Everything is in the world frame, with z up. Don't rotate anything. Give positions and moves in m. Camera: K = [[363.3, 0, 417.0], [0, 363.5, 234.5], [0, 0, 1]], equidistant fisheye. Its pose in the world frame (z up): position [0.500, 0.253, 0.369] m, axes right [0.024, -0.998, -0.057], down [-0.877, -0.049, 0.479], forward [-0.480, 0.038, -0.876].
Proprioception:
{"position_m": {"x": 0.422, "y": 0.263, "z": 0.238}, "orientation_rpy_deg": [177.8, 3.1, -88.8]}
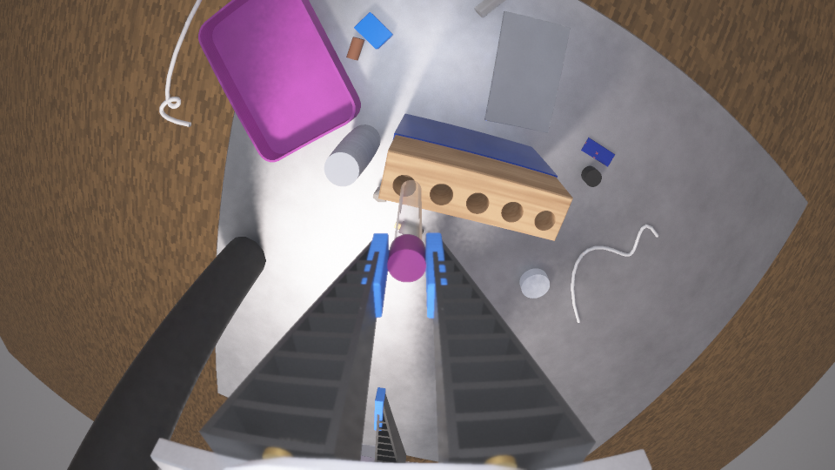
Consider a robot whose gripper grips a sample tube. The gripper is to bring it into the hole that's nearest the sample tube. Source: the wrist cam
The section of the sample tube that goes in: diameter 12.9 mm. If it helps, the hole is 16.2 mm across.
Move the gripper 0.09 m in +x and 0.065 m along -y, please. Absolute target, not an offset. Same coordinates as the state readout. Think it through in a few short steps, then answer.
Now at {"x": 0.422, "y": 0.263, "z": 0.238}
Move by {"x": 0.090, "y": -0.065, "z": 0.000}
x: 0.422 + 0.090 = 0.512
y: 0.263 - 0.065 = 0.198
z: 0.238 + 0.000 = 0.238
So: {"x": 0.512, "y": 0.198, "z": 0.238}
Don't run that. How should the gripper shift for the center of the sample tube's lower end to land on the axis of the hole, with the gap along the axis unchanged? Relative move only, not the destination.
{"x": -0.005, "y": 0.006, "z": 0.000}
